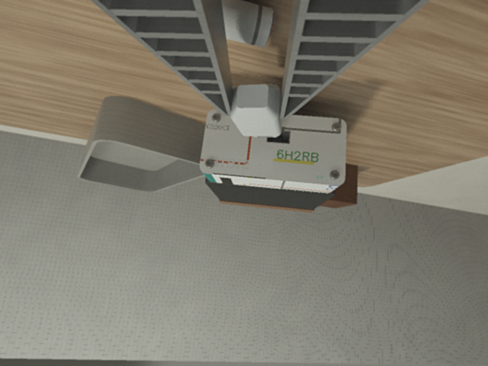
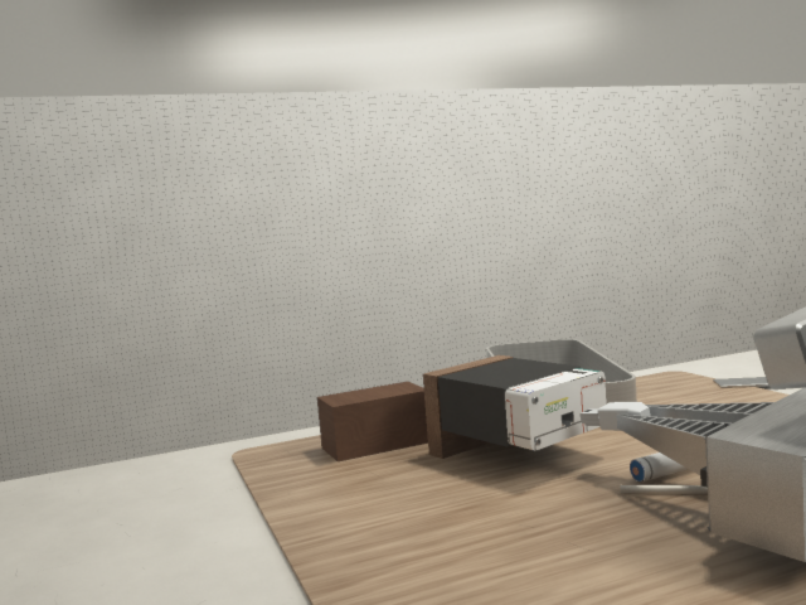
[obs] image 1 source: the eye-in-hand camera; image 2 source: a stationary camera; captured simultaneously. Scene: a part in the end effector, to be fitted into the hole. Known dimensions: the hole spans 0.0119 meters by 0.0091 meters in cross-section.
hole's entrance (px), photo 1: (278, 136)
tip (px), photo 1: (265, 131)
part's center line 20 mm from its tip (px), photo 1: (260, 117)
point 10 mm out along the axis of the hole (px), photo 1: (279, 128)
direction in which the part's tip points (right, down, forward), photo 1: [0.19, 0.11, 0.98]
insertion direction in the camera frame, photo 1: [0.05, 0.23, 0.97]
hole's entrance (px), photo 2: (567, 418)
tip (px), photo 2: (585, 416)
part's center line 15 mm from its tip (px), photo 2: (605, 416)
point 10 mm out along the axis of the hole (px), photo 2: (580, 420)
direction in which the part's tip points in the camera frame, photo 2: [-0.69, 0.11, 0.72]
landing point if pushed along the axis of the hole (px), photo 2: (574, 414)
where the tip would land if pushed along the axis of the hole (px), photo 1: (265, 137)

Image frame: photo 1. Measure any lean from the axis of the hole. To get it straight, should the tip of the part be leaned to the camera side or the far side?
Lean it 7° to the camera side.

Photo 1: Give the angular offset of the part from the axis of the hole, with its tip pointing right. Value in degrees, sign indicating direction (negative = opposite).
7

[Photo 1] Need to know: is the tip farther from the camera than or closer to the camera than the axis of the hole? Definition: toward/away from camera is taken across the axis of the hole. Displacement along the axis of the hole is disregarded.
closer

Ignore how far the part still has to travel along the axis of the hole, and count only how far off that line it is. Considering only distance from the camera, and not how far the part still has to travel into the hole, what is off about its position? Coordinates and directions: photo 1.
It is too close to the camera

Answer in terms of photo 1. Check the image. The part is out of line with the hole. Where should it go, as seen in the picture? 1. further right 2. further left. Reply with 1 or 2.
1

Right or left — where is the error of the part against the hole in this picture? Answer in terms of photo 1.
Left
